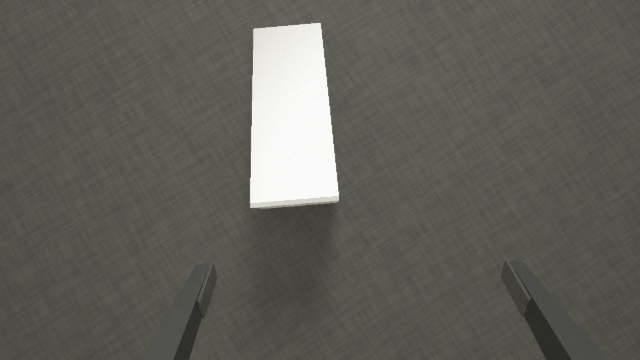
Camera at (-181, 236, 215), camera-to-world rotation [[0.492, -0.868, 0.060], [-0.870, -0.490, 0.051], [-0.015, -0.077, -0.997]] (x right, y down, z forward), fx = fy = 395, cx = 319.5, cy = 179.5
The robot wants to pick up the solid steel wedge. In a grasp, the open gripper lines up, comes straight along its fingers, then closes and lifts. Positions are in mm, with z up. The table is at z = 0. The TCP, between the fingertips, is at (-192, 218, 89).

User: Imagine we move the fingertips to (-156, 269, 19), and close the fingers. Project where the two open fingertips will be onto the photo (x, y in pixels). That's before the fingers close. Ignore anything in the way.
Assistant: (204, 136) and (383, 134)

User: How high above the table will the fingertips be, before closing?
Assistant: 19 mm

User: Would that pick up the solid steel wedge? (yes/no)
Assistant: yes

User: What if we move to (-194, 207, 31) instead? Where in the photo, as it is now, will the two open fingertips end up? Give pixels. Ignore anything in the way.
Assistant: (269, 266) and (466, 264)

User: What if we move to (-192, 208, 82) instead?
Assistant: (247, 282) and (520, 280)

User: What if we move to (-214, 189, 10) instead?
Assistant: (286, 314) and (464, 313)

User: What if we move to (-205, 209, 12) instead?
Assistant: (260, 278) and (439, 277)

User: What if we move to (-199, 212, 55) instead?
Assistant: (244, 280) and (471, 279)

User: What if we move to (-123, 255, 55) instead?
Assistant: (247, 66) and (464, 63)
